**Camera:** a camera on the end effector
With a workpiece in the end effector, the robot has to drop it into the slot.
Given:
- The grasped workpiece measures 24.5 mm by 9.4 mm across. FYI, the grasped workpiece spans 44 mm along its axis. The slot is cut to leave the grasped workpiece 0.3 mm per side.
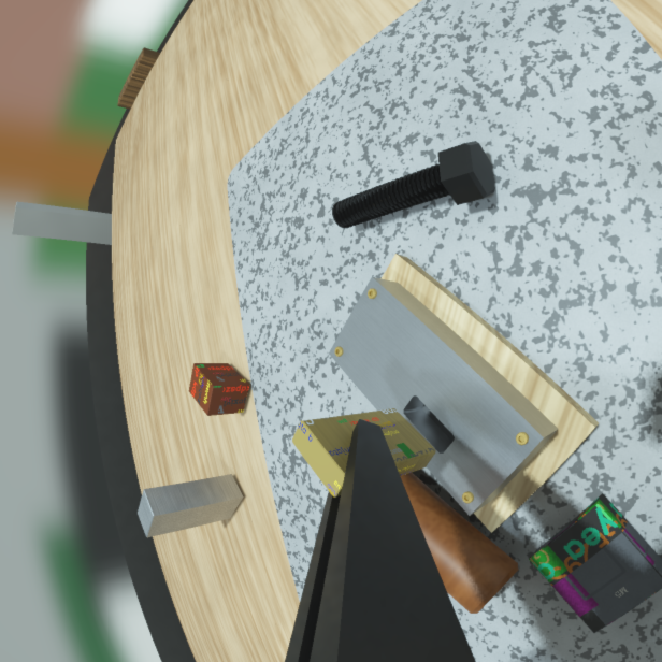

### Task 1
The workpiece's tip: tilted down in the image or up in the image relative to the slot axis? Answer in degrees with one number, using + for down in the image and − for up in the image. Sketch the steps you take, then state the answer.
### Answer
Tip at [408, 437]
30 mm back along its center line: [350, 451]
If it were straight, that would be at [352, 451]
The difference has a component of 1.4 px up in the image
At about 3.16 px/mm, that's 1.4 / 3.16 = 0.4 mm
Its tail end leans asin(0.4 / 30) = 1° that way, so its tip points down in the image
Answer: 1
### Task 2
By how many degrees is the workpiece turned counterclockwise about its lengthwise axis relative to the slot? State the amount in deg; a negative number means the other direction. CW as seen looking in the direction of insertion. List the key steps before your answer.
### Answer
Across its tip, its midline runs from [388, 416] to [430, 460]
Matched to the slot, that would run from [389, 414] to [429, 461]
So it's rolled about 4° counterclockwise
Answer: 4
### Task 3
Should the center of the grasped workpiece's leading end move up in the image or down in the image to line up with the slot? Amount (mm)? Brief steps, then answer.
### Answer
Tip at [408, 437], slot at [427, 424]
Gap along the axis ≈ 14.9 mm
Pushed straight in, it lands at [430, 431]
Its miss has a component of 7.7 px down in the image
Scale that way ≈ 2.51 px/mm
Offset = 7.7 / 2.51 = 3.1 mm
Answer: Up, 3.1 mm
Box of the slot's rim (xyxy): [401, 393, 456, 455]
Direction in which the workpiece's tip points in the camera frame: [0.68, 0.01, 0.73]
